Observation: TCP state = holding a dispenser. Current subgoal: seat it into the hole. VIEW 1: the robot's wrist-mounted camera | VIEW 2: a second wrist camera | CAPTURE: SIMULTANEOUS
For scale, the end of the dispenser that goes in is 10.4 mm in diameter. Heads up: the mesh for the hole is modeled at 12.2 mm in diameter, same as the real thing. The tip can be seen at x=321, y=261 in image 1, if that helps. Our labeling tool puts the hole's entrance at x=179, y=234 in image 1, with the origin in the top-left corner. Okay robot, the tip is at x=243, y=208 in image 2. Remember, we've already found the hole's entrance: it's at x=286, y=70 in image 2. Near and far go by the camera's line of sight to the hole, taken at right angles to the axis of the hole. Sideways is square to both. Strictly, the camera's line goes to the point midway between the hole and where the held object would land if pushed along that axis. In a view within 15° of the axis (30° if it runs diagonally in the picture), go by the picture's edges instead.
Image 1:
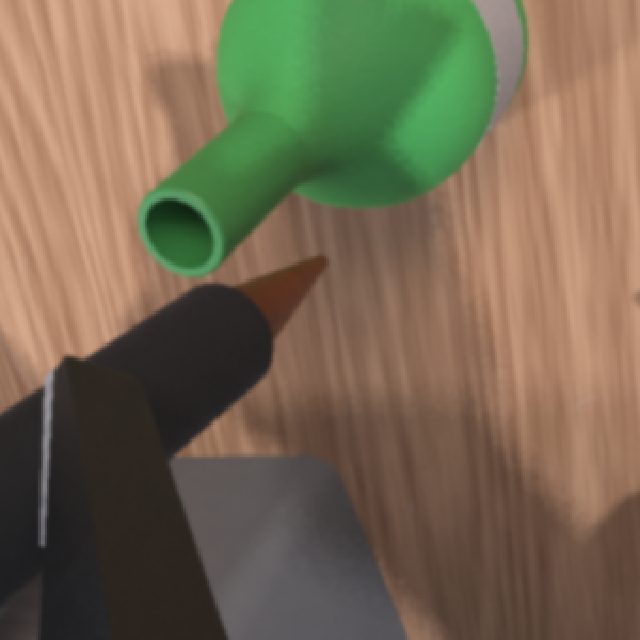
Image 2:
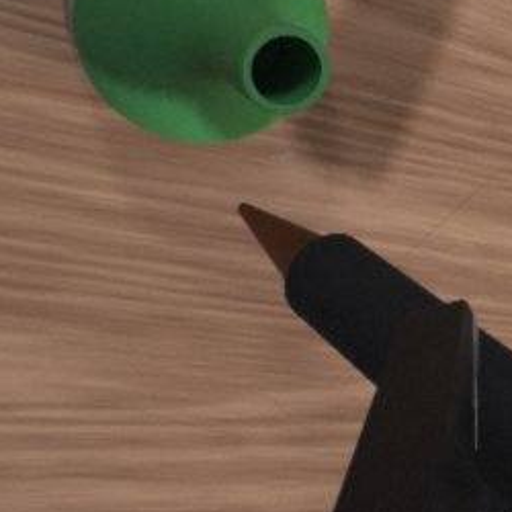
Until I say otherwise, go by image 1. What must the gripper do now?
Swing the dispenser's back end 7° right and 9° to the far side, pivoting on its tip. Shift the dispenser 18 mm left and 17 mm to the far side. Then slide it straight in.
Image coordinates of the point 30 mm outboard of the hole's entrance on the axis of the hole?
x=68, y=337
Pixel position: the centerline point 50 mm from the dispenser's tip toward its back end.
x=134, y=403
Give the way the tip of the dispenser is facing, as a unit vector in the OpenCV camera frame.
[0.51, -0.21, 0.83]
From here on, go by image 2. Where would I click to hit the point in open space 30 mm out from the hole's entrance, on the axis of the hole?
x=342, y=101
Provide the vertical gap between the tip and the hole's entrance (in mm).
2 mm
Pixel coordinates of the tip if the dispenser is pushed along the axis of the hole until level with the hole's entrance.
x=240, y=205
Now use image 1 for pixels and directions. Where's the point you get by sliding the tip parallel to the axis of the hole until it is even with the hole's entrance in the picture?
x=327, y=254
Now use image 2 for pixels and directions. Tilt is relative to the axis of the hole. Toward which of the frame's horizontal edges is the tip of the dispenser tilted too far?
Toward the top edge
